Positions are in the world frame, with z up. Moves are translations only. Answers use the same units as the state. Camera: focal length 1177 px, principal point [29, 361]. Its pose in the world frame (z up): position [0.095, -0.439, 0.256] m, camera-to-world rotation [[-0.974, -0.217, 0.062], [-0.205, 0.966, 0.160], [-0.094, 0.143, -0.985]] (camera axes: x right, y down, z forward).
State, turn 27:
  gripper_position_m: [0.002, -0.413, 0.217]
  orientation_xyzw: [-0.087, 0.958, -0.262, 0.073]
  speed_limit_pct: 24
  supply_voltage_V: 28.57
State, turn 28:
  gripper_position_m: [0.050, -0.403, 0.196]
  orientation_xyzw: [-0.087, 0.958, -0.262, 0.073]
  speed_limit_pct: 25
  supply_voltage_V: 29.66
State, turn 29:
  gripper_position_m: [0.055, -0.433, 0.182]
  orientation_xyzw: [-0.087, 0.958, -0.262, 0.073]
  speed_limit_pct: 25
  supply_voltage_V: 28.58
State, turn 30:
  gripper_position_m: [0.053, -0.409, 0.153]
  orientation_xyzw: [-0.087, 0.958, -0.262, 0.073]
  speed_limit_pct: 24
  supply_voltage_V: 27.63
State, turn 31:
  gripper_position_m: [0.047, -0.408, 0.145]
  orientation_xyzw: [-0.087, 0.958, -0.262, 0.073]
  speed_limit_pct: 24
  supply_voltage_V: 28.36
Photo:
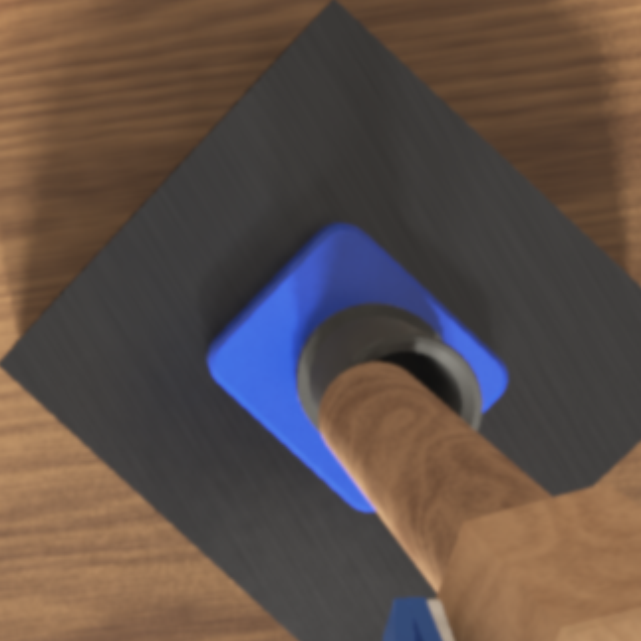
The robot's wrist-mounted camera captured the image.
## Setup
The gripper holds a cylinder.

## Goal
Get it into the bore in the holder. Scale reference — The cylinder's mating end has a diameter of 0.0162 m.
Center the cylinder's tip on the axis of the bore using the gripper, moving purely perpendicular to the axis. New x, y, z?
[0.041, -0.410, 0.145]
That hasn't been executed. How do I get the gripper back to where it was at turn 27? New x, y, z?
[0.002, -0.413, 0.217]
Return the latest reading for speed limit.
24%
